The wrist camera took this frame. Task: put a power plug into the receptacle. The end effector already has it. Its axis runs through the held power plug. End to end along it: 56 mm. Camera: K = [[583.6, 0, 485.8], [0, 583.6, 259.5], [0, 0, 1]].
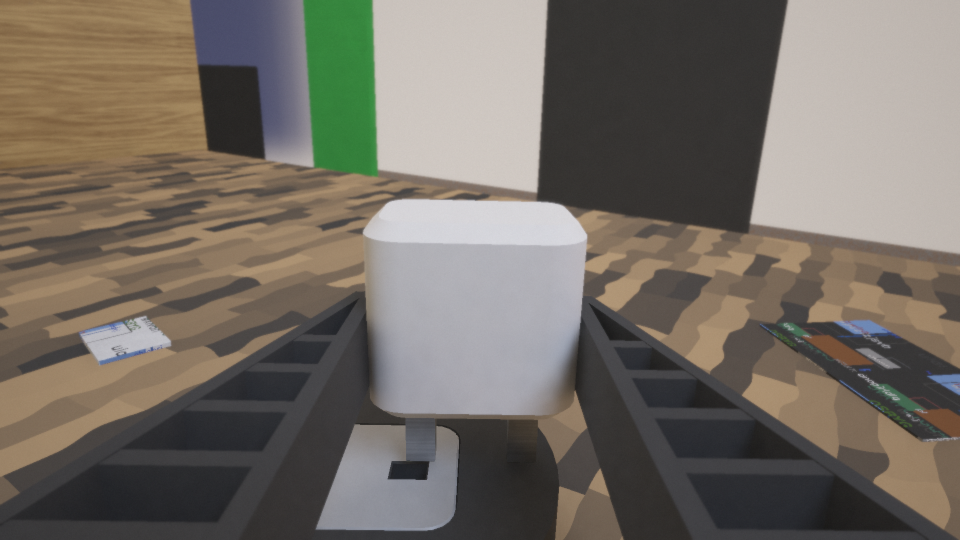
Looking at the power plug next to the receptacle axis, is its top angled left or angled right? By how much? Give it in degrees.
0 deg

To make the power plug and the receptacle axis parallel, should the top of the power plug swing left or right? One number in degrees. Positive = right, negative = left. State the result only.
0

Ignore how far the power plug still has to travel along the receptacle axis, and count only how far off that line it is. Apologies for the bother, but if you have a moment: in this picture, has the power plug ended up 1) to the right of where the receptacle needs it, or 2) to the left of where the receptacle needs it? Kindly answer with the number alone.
1

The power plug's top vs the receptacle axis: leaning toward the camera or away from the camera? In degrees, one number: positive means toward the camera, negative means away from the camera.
0

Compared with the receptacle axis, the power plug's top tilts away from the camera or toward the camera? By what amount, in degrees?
0 deg

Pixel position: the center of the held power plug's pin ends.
(471, 457)

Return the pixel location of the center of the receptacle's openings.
(358, 469)

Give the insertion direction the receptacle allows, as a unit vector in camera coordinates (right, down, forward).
[-0.03, 0.95, 0.31]

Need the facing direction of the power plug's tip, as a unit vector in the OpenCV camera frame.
[-0.02, 0.95, 0.31]

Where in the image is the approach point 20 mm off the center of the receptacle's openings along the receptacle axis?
(354, 388)

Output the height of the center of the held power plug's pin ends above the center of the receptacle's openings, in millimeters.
2 mm

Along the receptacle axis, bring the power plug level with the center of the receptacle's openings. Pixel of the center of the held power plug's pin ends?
(471, 464)

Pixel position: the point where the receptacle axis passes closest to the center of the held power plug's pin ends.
(358, 462)
